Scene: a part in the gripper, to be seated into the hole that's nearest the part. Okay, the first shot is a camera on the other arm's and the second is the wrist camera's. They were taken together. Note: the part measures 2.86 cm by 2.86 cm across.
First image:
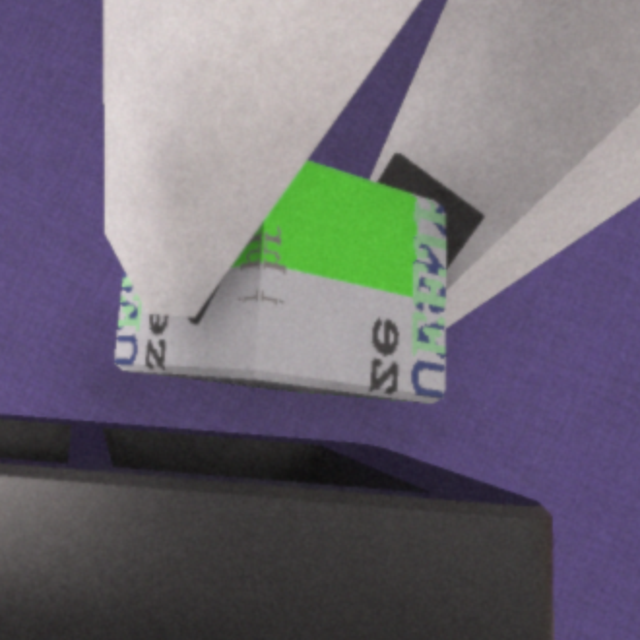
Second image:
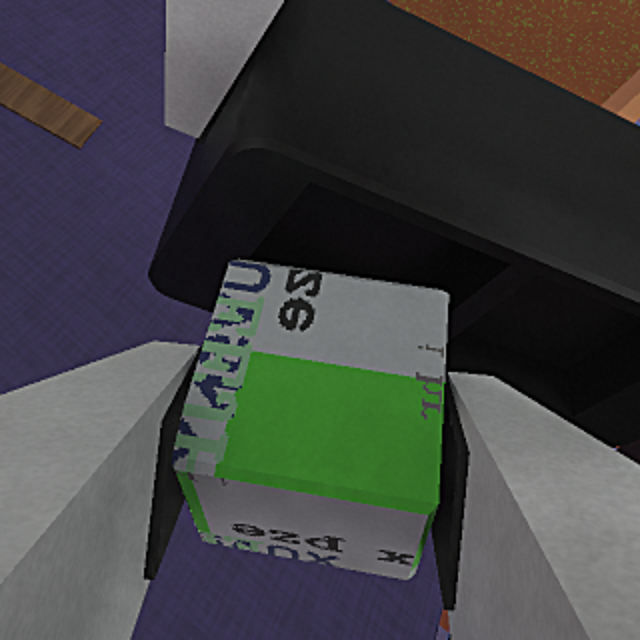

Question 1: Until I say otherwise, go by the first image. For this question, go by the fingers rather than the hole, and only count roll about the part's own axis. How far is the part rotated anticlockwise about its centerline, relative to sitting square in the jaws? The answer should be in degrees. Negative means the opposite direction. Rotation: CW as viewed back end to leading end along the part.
3
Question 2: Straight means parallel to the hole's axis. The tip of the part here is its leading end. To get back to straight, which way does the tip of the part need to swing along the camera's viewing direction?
Away from the camera
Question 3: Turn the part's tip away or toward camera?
away
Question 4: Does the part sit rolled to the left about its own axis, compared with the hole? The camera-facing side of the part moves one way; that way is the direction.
No
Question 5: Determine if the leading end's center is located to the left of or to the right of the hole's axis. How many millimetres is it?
3 mm right
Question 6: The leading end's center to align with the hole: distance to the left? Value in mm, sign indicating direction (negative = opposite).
3
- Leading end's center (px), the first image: (266, 385)
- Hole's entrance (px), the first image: (236, 454)
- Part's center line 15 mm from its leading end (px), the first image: (273, 270)
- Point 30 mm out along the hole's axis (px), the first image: (247, 222)
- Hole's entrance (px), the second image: (359, 278)
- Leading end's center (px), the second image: (337, 324)
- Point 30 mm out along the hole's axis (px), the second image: (338, 501)
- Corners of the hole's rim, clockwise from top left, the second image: (310, 181), (511, 264), (397, 354), (222, 291)
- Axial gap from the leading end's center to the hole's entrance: 9 mm
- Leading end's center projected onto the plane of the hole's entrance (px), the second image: (343, 268)
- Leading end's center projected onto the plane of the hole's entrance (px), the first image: (263, 457)
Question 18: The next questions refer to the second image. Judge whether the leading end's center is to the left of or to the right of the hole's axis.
Left
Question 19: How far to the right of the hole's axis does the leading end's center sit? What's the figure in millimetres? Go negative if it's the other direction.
-2
